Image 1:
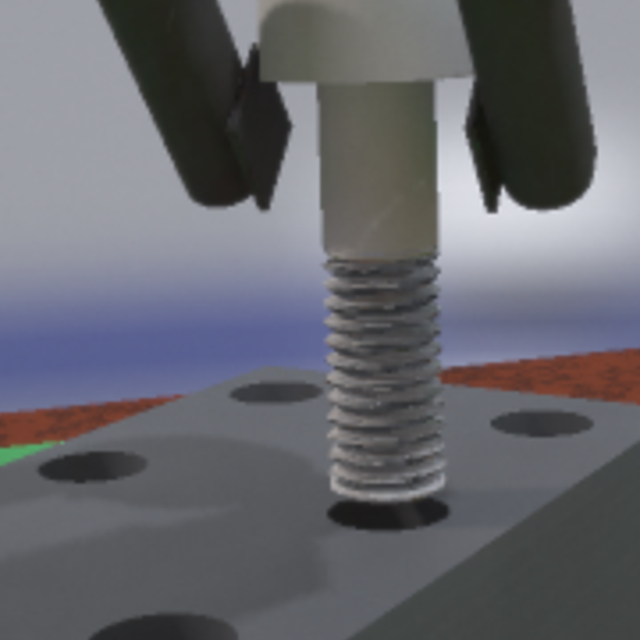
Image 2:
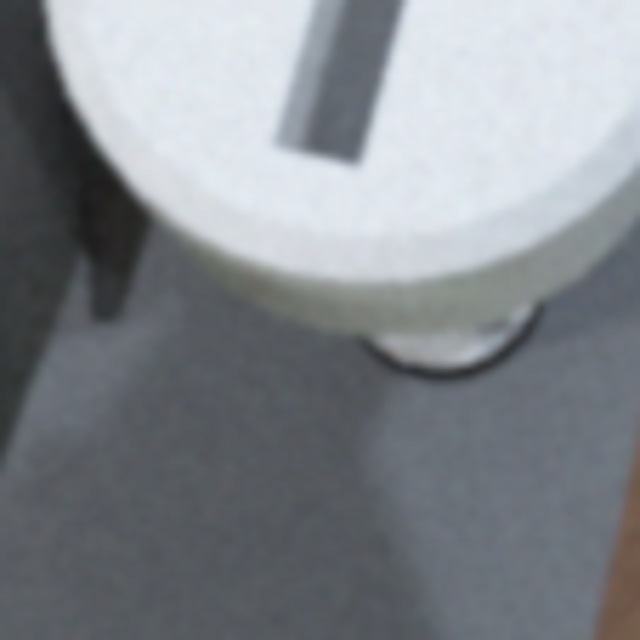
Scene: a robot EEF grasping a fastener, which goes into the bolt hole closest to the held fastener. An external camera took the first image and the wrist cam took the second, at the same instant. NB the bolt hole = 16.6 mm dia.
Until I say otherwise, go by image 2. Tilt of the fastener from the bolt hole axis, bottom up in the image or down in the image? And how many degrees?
0 degrees
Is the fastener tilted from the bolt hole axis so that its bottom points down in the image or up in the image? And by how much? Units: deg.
0 degrees
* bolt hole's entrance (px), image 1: [388, 511]
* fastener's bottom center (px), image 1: [387, 486]
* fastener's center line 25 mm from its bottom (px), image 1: [382, 303]
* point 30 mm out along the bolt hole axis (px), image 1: [382, 291]
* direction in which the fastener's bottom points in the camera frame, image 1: [0.03, 0.99, 0.11]
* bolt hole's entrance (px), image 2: [442, 277]
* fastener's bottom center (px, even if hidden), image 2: [440, 268]
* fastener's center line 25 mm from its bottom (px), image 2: [425, 189]
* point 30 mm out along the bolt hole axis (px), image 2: [424, 182]
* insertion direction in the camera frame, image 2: [0.04, 0.29, 0.96]
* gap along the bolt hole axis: 3.5 mm
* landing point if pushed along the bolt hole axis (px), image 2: [442, 277]
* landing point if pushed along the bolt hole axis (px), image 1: [388, 511]
